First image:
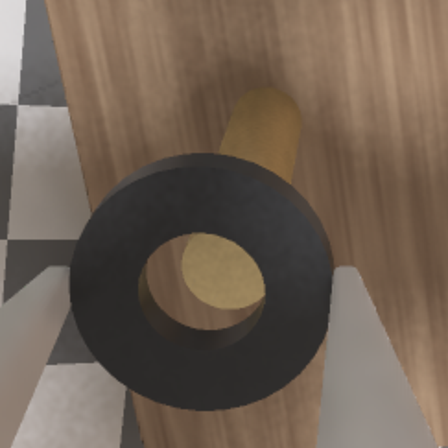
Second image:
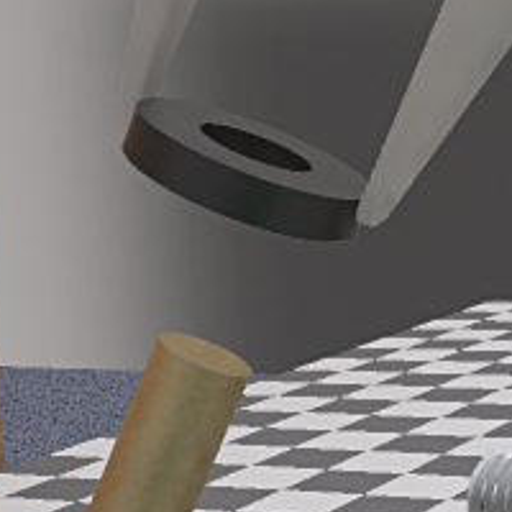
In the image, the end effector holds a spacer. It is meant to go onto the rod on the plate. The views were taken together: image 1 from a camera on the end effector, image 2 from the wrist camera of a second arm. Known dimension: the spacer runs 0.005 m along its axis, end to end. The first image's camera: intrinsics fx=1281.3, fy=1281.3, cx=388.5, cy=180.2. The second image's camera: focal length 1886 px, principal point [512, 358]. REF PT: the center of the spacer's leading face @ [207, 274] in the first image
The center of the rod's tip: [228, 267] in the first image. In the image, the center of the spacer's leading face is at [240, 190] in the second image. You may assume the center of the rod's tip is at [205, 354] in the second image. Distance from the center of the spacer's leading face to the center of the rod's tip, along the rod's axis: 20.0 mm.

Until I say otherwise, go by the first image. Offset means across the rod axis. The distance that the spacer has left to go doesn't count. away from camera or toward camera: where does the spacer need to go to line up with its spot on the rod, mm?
away from camera, 9 mm
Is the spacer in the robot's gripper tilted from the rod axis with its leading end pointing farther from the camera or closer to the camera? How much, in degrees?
4° farther
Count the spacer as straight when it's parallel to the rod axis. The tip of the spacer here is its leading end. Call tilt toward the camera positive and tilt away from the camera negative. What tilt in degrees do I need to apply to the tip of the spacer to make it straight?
+4°
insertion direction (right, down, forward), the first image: [0.00, -0.36, 0.93]
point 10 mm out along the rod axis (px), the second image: [239, 272]
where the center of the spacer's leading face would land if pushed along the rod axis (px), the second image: [170, 361]
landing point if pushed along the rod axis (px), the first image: [229, 199]
